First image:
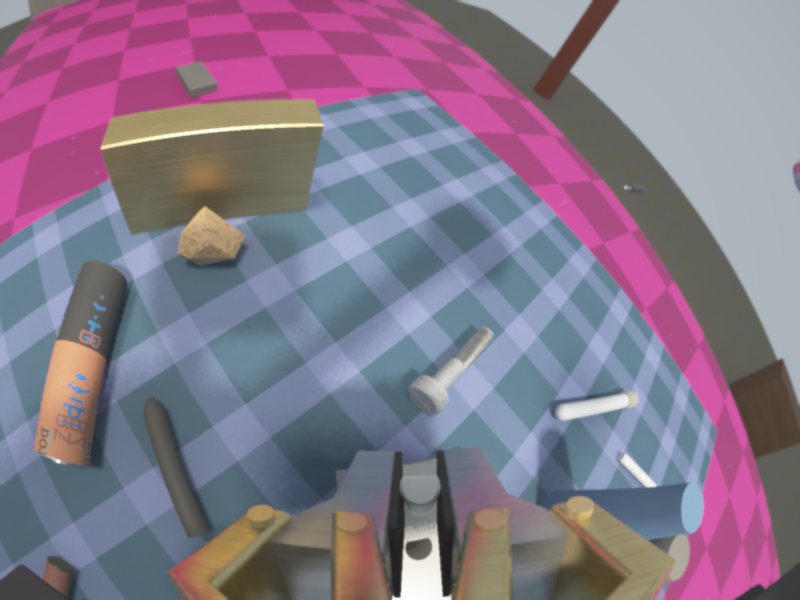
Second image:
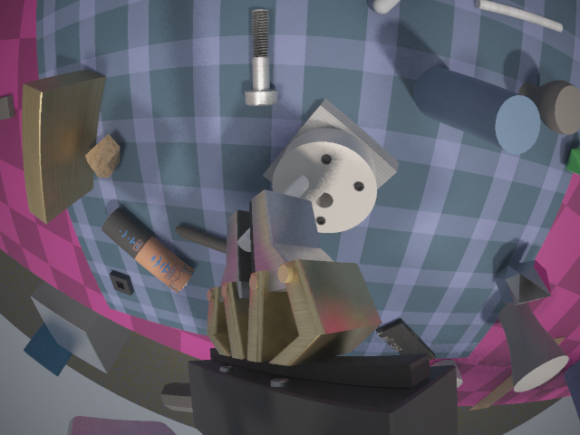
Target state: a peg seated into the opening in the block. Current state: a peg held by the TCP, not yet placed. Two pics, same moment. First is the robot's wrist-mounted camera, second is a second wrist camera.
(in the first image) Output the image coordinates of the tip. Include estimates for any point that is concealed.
[420, 504]
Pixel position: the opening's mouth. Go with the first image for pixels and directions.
[419, 547]
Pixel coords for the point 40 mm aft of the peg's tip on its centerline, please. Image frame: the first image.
[420, 488]
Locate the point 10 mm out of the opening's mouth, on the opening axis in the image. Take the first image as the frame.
[428, 553]
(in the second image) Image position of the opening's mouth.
[323, 200]
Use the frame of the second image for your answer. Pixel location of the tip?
[301, 181]
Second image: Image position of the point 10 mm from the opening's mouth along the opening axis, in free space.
[321, 212]
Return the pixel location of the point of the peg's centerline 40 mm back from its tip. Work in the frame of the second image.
[249, 238]
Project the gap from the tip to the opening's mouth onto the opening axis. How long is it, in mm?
2.0 mm
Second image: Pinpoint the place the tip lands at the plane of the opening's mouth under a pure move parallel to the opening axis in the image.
[302, 179]
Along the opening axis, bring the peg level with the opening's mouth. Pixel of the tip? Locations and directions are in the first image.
[418, 504]
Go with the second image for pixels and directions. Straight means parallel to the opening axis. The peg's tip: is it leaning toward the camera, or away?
toward
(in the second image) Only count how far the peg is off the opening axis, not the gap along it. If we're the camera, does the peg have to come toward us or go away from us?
away from us
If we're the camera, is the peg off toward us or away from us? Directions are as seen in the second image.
toward us
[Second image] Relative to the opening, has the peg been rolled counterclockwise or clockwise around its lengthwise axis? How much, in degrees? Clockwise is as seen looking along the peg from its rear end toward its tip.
clockwise, 9°
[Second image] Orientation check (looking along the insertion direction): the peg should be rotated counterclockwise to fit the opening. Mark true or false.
True
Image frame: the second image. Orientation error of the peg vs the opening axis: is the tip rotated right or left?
right
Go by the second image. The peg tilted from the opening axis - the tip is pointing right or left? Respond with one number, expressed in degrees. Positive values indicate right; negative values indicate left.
+15
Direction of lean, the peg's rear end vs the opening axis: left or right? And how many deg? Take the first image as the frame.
left, 14°
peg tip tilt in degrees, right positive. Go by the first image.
14
